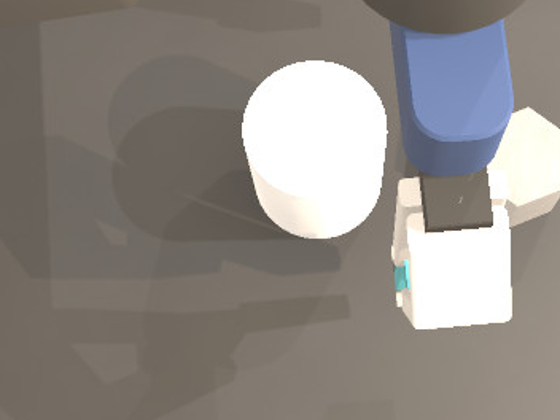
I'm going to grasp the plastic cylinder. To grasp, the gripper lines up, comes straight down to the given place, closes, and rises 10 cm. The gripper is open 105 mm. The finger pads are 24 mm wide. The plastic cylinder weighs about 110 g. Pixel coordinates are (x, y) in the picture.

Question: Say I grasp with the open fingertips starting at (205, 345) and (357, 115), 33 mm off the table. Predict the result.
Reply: A finger hits the plastic cylinder on the way in.
